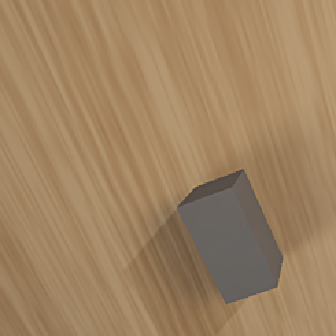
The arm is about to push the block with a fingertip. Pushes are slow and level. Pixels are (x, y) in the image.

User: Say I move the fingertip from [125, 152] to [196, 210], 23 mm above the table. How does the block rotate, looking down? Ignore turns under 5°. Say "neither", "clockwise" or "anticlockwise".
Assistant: neither
